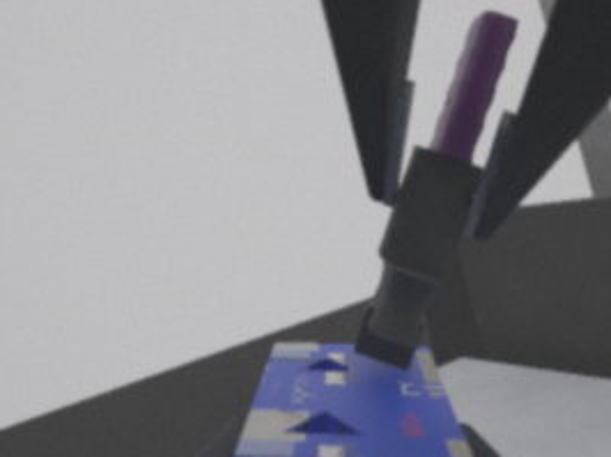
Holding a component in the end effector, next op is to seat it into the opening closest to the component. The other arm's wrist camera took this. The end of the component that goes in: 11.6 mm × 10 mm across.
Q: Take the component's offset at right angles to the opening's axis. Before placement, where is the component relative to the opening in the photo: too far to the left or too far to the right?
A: It's too far to the right.

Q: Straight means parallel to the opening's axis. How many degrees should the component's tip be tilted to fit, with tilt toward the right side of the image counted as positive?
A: 18.3°

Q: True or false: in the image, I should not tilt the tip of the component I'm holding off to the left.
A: True
